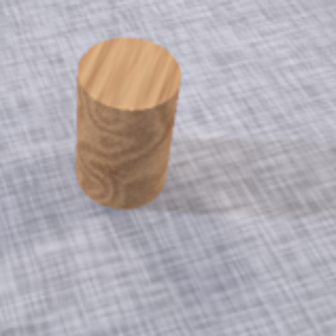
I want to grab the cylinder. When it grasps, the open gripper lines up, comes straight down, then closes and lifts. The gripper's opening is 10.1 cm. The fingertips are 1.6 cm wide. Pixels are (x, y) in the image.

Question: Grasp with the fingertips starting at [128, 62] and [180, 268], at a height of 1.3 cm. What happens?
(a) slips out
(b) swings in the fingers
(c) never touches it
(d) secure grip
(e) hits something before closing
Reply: d
